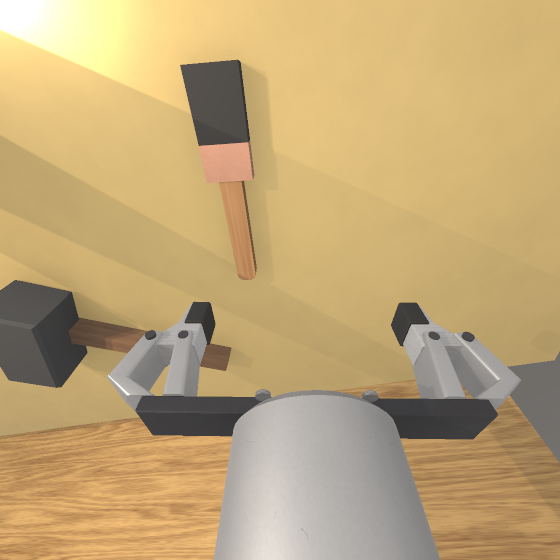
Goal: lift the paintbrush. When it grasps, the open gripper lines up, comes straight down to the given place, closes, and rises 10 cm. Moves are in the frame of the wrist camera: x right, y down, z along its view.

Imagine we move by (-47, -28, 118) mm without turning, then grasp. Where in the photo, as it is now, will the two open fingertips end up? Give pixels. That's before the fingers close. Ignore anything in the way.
(198, 270) and (295, 270)

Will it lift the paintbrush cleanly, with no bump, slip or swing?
Yes
